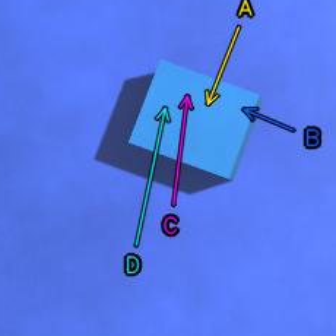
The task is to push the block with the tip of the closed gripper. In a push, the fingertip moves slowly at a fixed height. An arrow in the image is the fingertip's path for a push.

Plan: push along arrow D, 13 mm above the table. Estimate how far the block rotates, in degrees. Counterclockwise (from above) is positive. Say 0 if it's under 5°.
-34

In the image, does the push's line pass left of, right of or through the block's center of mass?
Left of it

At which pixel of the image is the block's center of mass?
(198, 121)

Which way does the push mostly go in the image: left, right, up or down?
up

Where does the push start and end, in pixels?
From (136, 245) to (165, 108)
